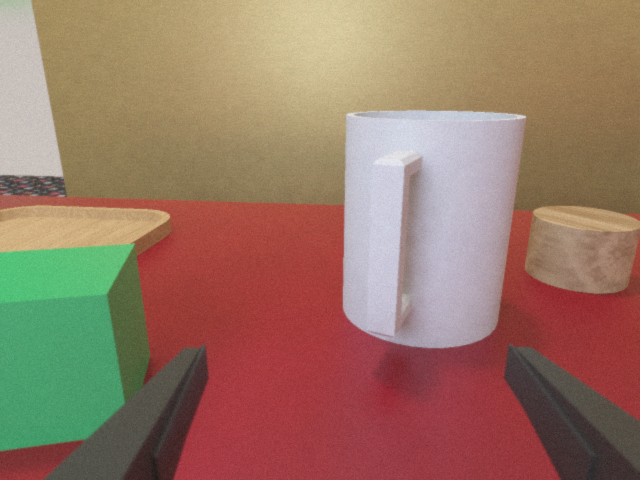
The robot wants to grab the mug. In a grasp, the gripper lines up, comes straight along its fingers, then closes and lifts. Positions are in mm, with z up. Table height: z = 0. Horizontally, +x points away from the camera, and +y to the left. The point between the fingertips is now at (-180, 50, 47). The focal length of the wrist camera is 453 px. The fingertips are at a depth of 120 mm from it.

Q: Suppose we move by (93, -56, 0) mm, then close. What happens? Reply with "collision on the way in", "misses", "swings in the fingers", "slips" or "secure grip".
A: collision on the way in

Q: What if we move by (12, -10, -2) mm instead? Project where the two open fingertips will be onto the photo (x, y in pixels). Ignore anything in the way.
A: (253, 342) and (524, 342)

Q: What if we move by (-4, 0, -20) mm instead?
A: (209, 434) and (502, 433)

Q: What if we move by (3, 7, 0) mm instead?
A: (183, 354) and (474, 353)

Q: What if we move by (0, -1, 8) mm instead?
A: (208, 336) and (513, 335)

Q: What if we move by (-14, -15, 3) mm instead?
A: (257, 382) and (594, 381)

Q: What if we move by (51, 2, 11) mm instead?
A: (233, 254) and (451, 254)

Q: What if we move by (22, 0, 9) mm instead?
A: (222, 294) and (481, 293)

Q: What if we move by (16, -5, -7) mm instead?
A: (238, 350) and (498, 350)
